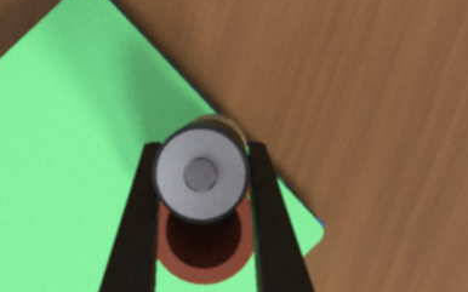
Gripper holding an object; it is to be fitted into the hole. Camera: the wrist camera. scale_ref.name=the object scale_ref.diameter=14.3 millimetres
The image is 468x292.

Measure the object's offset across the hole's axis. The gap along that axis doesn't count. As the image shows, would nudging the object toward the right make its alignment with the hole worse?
Yes

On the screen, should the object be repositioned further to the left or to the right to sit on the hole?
It should be repositioned further to the left.

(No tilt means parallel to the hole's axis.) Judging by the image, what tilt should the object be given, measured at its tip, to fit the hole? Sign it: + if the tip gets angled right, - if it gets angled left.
-3°

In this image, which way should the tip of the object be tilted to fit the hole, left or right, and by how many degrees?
Left, 3 degrees

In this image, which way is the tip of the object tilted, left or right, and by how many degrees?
Right, 3 degrees

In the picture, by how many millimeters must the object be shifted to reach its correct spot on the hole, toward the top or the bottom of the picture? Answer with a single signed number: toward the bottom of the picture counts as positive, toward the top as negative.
+18.4 mm

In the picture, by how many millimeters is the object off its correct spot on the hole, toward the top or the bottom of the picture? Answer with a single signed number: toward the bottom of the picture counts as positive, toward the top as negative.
-18.4 mm
